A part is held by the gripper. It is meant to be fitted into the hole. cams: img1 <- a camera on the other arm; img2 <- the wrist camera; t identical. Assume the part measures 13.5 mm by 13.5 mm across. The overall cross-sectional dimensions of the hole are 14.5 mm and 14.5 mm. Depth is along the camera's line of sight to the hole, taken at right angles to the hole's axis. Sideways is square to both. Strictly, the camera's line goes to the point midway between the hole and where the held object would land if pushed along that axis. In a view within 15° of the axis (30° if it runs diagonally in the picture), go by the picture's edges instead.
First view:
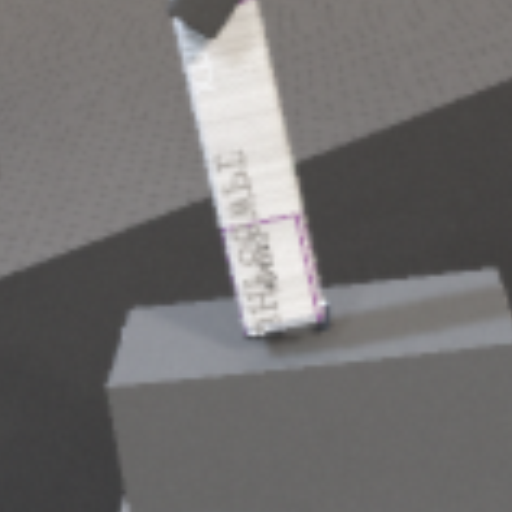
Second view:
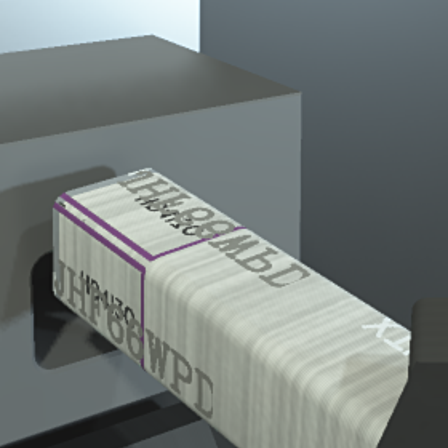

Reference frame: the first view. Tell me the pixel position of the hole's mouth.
(288, 320)

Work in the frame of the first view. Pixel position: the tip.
(285, 318)

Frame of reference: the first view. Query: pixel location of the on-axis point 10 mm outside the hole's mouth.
(281, 266)

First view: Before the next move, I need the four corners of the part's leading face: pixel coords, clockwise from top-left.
(246, 316), (323, 300), (326, 319), (244, 336)

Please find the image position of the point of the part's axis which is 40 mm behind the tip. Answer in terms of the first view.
(233, 86)

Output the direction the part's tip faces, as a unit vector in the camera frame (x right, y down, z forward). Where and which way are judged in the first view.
[0.22, 0.97, 0.12]

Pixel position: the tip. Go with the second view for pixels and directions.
(107, 233)

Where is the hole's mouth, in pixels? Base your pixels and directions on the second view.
(94, 301)

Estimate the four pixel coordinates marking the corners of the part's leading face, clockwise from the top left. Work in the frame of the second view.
(52, 195), (158, 165), (157, 267), (54, 304)

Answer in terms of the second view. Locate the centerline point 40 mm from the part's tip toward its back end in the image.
(331, 395)

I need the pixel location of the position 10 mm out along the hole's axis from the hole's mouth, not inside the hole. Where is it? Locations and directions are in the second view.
(132, 332)

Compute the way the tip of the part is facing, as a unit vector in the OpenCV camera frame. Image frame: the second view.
[-0.71, -0.25, 0.66]

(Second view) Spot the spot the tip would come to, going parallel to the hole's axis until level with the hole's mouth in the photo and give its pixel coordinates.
(91, 222)

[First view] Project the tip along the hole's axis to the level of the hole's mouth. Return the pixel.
(288, 340)

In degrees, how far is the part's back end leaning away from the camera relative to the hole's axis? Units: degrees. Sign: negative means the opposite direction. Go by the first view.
7

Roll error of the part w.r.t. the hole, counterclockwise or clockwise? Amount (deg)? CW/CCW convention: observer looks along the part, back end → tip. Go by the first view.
counterclockwise, 2 degrees

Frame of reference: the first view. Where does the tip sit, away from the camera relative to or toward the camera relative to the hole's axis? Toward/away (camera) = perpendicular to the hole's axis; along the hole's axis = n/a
toward

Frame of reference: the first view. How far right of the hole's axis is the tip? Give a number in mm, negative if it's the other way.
-0.5

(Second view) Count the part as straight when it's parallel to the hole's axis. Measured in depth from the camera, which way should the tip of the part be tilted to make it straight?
Away from the camera

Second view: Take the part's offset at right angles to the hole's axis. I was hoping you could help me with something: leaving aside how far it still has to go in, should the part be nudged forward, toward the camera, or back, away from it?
back

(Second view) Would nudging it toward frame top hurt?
Yes

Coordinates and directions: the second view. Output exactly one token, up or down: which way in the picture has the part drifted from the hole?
up
